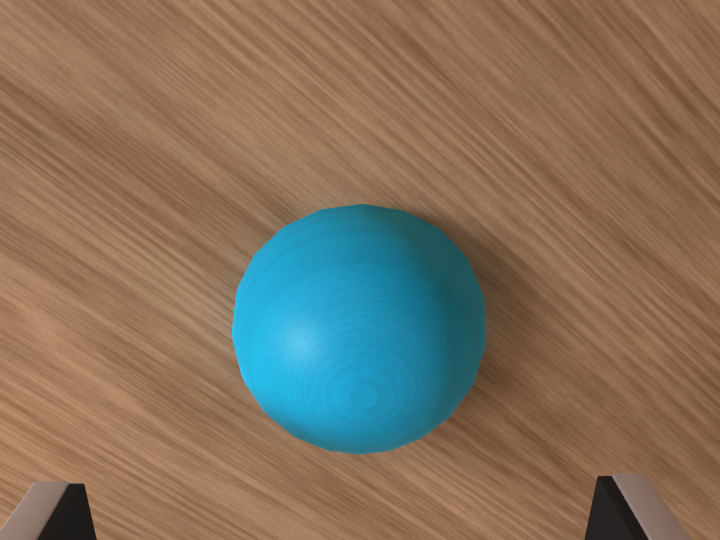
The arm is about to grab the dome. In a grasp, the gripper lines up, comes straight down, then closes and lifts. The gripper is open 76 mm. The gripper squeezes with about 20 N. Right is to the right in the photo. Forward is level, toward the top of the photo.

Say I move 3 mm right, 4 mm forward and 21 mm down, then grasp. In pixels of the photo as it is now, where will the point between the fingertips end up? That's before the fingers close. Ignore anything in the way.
[357, 410]

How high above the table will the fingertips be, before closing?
16 mm

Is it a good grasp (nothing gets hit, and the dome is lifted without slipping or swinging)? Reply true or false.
false

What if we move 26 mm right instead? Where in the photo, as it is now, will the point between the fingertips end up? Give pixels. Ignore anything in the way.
[510, 510]

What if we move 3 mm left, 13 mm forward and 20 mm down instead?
[325, 369]

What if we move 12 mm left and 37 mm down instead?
[285, 380]

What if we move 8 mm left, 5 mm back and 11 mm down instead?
[298, 489]

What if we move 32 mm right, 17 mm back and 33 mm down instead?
[490, 453]

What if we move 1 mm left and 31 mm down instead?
[339, 396]
